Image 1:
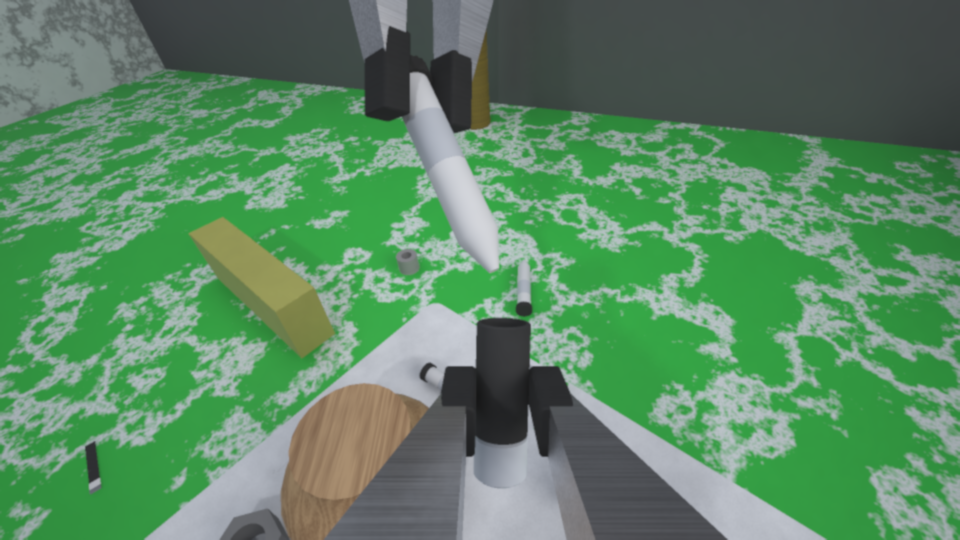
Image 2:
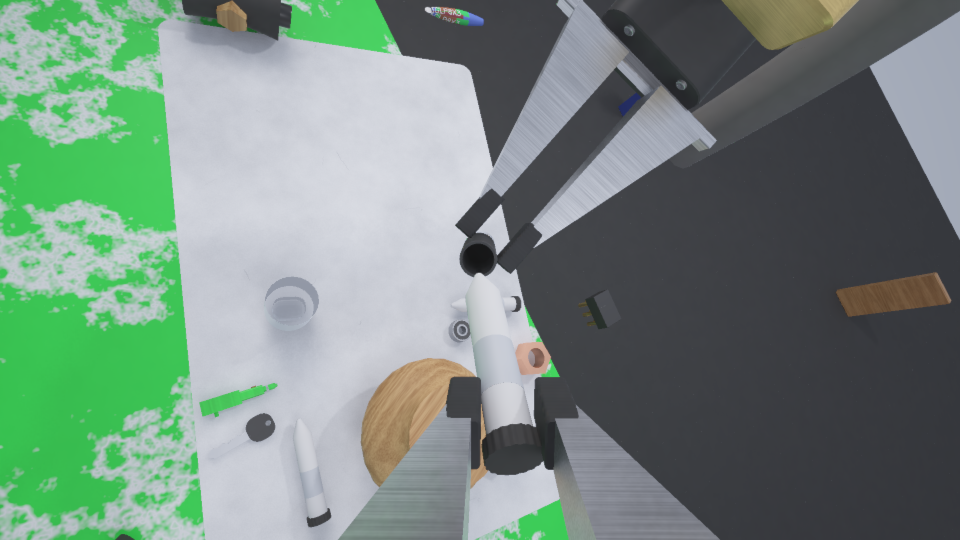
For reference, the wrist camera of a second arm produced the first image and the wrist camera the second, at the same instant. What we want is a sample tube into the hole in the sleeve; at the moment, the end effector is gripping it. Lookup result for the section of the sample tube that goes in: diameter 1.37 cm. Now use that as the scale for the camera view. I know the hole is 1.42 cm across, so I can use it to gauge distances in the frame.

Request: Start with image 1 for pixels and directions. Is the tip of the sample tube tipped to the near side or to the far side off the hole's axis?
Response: Near side

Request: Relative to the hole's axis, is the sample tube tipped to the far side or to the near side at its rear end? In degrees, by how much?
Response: 15° to the far side

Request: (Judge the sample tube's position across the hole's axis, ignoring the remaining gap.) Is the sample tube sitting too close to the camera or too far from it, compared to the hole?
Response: Too far

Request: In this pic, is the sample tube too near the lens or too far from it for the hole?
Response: Too far

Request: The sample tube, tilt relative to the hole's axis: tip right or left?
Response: Right

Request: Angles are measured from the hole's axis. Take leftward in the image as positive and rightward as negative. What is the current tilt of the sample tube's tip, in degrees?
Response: -26°

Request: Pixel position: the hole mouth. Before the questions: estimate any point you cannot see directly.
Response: [503, 322]

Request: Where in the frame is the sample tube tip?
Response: [494, 270]

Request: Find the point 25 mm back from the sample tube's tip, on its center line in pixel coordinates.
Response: [462, 202]

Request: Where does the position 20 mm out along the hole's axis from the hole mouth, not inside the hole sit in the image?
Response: [505, 258]

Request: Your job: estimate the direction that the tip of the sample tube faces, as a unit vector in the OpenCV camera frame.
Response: [0.40, 0.89, -0.19]

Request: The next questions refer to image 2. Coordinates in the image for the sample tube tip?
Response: [478, 276]

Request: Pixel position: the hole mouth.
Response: [478, 259]

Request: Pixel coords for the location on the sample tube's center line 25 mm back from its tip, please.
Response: [487, 320]

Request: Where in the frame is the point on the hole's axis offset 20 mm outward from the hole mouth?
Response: [477, 267]

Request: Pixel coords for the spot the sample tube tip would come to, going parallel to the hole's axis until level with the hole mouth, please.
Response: [479, 269]

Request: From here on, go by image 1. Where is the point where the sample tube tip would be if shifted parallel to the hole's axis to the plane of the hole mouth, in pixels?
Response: [492, 320]

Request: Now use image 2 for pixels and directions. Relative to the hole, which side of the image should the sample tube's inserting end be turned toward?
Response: Right
